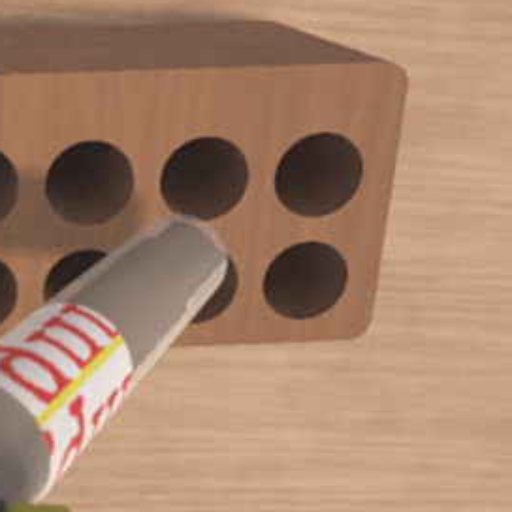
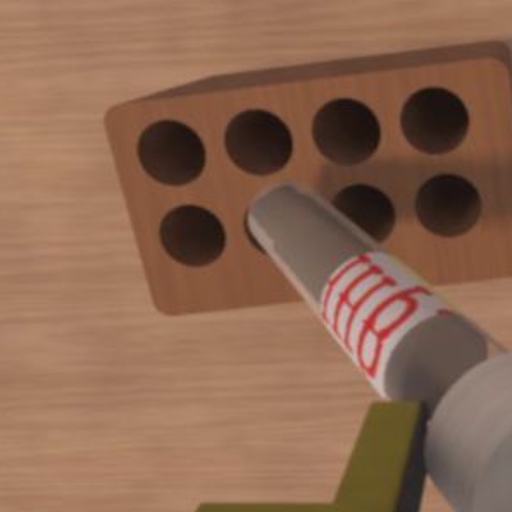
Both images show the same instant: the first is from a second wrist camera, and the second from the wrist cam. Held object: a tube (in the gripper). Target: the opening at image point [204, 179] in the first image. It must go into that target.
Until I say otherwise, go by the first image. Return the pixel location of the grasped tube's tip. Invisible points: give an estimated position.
(181, 256)
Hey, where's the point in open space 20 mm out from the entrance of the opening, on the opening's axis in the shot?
(236, 208)
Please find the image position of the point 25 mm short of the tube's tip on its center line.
(143, 292)
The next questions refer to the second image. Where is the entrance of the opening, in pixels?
(277, 226)
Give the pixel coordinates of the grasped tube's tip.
(283, 212)
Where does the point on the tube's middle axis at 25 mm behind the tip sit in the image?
(312, 241)
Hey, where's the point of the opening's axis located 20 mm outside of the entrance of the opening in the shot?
(252, 250)
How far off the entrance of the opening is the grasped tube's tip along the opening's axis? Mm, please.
20.7 mm
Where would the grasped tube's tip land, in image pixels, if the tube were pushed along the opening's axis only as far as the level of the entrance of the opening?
(306, 190)
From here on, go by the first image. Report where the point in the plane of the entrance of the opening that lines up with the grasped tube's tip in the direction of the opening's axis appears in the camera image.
(153, 222)
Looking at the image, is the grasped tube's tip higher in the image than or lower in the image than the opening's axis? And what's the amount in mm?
10.0 mm lower
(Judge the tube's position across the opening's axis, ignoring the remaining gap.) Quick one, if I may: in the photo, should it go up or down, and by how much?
Up, 10.0 mm
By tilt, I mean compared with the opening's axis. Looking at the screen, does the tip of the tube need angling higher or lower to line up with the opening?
Higher
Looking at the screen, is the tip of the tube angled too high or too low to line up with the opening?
Too low
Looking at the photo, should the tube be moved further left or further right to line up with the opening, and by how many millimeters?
Further right, 10.5 mm
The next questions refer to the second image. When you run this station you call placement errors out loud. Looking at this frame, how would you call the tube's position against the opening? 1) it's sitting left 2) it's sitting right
2
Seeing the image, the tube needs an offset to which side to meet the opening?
The left
